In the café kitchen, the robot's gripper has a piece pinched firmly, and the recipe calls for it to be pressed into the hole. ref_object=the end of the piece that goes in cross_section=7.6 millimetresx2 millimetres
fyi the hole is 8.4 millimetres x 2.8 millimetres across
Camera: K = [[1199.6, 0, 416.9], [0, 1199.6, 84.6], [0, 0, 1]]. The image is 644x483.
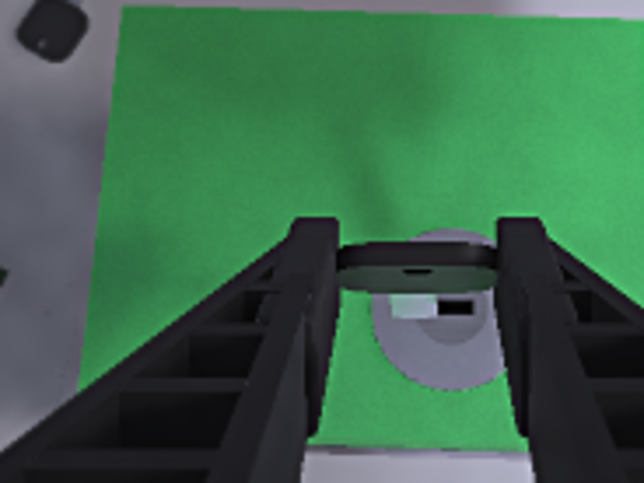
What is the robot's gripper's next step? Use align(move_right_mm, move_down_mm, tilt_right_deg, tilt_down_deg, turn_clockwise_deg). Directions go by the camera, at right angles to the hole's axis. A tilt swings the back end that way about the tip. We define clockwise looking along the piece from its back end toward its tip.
align(6.5, -3.7, 0, 1, 2)
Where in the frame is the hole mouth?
(451, 307)
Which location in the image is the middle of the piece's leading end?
(415, 312)
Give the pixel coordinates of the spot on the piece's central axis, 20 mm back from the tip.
(416, 292)
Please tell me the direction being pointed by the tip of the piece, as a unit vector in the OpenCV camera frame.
[-0.01, 0.33, 0.94]
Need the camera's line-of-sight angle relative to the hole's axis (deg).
8
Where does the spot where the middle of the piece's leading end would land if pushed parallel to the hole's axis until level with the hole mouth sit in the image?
(415, 328)
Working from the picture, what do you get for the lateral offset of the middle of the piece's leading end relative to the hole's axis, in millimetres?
7
